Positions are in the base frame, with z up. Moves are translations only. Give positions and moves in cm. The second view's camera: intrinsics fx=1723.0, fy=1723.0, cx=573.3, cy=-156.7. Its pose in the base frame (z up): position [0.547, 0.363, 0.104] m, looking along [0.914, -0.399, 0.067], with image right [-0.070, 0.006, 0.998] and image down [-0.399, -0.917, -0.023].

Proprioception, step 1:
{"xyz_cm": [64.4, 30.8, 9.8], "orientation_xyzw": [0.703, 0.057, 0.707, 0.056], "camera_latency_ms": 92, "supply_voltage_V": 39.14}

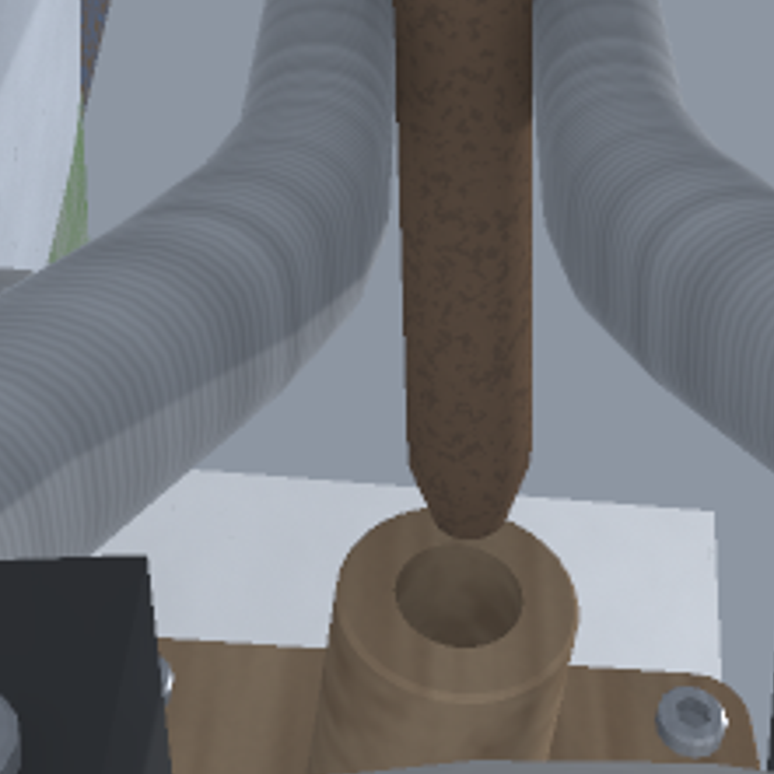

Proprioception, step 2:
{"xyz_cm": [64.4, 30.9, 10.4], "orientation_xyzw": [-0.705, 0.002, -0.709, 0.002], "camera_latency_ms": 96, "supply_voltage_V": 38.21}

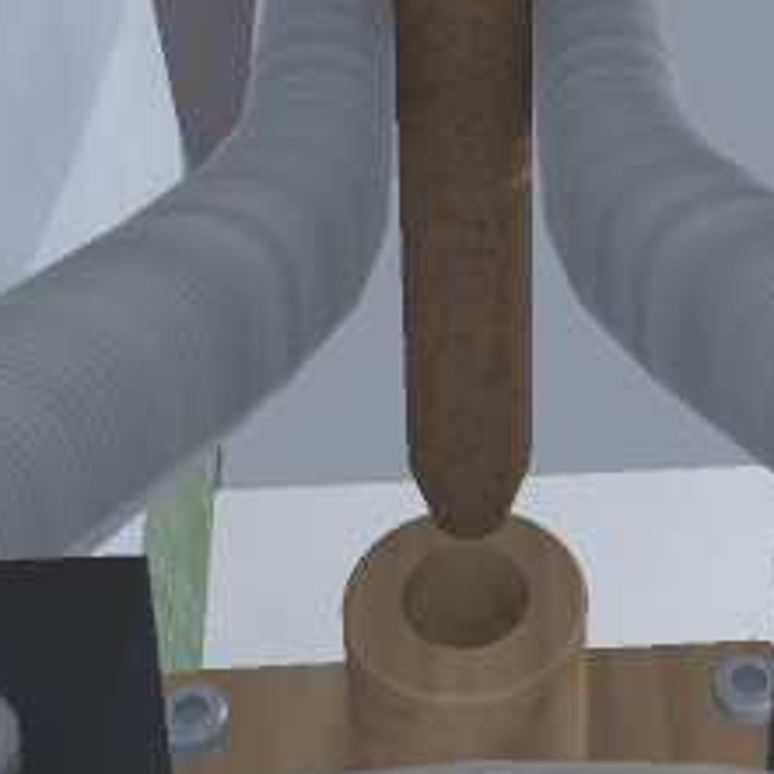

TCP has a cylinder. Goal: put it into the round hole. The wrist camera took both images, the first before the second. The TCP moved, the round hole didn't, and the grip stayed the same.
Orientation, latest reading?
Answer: [-0.705, 0.002, -0.709, 0.002]
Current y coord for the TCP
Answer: 30.9
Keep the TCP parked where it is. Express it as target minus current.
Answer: [0.0, 0.0, 0.0]
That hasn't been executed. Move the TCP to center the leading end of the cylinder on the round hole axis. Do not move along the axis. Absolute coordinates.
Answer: [63.9, 30.9, 10.4]
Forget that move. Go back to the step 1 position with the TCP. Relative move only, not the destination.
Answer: [0.0, -0.1, -0.6]
